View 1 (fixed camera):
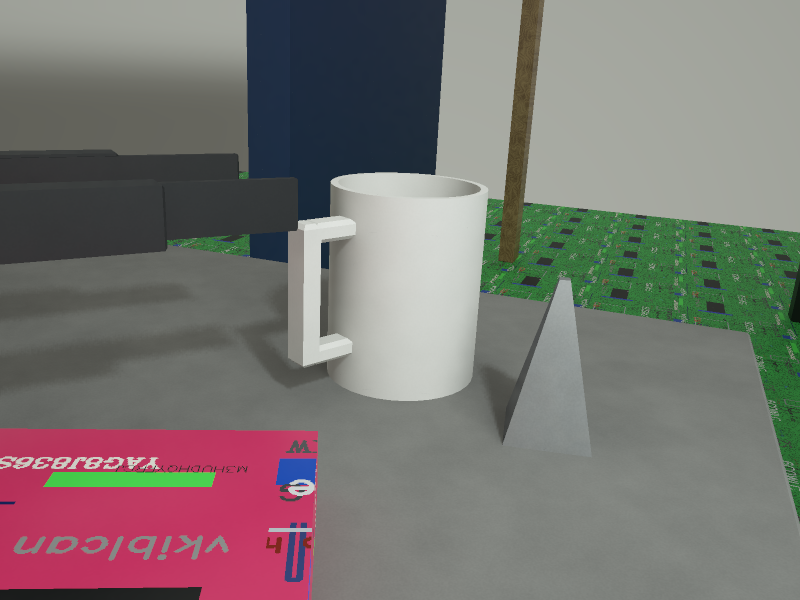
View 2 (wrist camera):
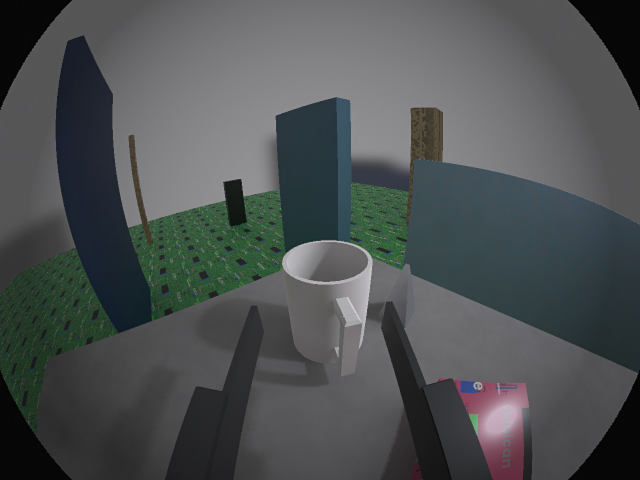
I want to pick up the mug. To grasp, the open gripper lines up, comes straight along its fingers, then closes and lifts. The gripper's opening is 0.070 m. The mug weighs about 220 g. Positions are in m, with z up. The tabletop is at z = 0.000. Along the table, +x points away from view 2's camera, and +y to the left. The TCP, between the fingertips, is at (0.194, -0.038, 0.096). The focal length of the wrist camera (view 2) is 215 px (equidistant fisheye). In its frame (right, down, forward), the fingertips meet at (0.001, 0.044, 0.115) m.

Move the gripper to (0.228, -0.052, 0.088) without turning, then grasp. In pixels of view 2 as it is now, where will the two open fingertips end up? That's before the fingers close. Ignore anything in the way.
(291, 293) and (388, 289)

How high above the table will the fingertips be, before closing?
0.088 m

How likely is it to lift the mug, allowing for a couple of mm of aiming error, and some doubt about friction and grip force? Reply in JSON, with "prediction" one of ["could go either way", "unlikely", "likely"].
{"prediction": "likely"}
